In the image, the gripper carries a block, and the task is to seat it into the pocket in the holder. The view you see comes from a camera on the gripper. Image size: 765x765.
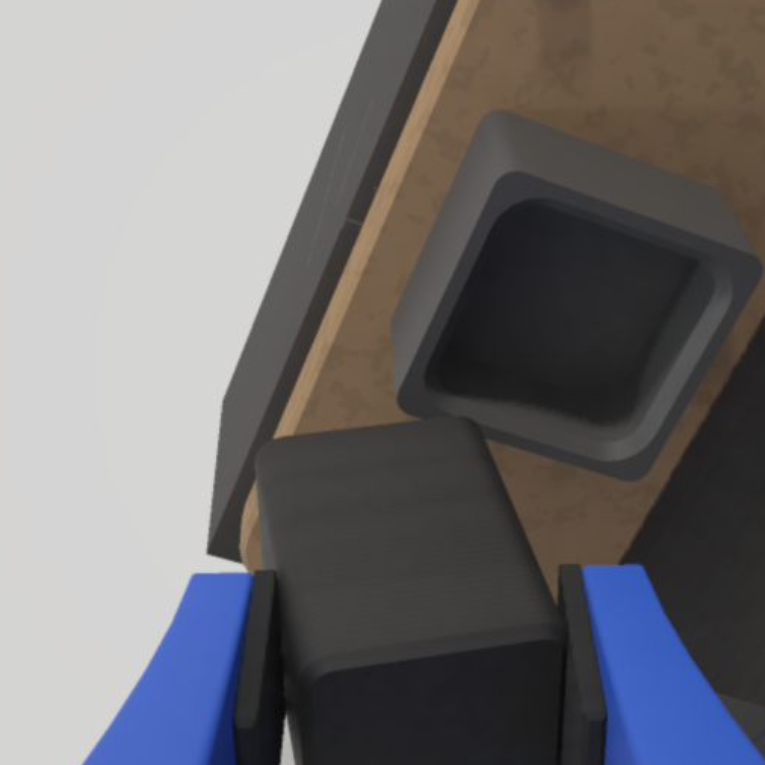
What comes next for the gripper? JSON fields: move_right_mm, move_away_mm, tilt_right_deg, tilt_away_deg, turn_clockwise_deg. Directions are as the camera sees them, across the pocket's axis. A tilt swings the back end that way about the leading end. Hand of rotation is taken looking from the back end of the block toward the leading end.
{"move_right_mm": 20.2, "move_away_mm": -7.8, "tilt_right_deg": -8, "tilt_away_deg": -2, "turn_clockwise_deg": 22}

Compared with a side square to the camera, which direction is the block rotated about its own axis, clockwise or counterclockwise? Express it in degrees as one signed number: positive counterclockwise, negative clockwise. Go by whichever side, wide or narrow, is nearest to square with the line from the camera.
-12

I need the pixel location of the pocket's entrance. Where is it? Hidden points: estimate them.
[576, 336]

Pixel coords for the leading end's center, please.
[370, 512]

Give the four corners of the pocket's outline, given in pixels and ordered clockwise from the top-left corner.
[519, 201], [731, 276], [628, 457], [427, 394]

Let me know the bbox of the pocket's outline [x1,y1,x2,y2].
[427, 201, 731, 457]

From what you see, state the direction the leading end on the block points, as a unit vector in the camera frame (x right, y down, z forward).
[-0.22, -0.52, 0.83]

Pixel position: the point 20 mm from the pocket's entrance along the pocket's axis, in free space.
[615, 466]

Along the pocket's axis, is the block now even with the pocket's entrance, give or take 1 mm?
no

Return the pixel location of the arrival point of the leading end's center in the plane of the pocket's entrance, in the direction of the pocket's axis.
[367, 444]
